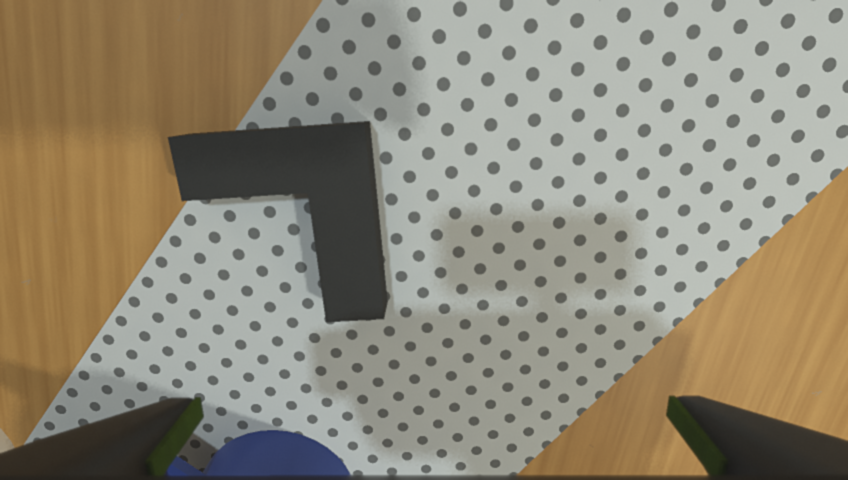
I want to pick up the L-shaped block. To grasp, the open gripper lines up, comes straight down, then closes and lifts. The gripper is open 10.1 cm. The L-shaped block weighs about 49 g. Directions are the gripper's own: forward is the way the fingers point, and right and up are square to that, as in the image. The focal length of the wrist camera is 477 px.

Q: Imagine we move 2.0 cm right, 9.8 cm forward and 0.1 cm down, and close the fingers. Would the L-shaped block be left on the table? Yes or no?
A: Yes
